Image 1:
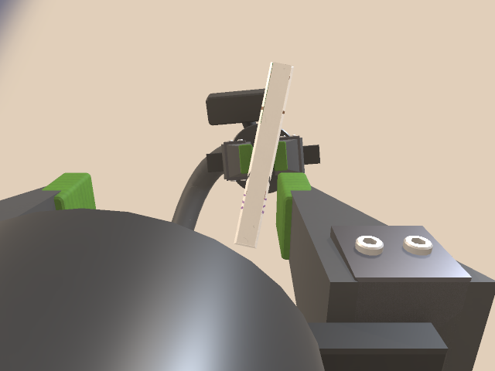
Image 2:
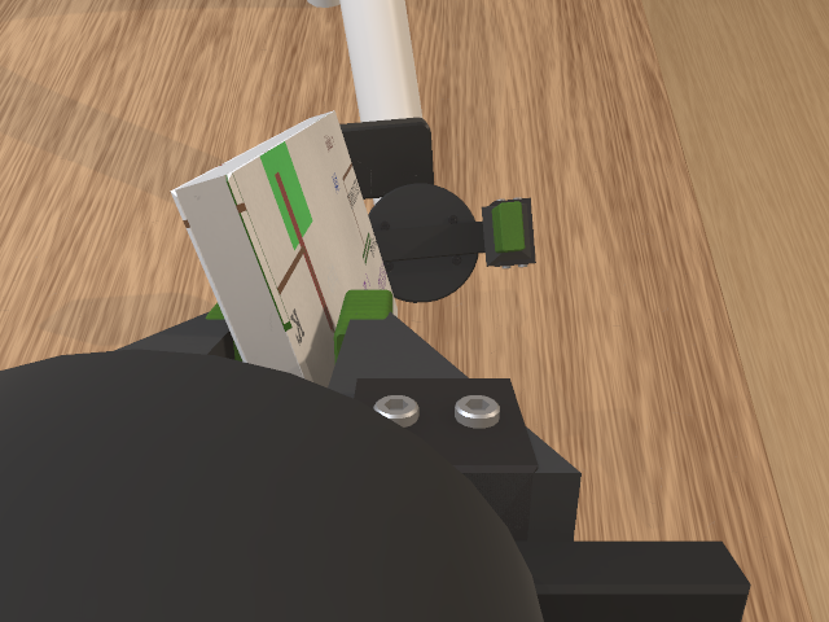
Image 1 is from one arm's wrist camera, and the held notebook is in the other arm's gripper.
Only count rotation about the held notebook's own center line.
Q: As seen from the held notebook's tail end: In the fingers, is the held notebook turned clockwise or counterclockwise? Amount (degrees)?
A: Counterclockwise, 16°

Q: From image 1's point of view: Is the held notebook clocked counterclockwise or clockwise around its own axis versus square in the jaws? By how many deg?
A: Clockwise, 16°

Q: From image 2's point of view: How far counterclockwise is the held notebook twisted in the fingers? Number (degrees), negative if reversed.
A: 16
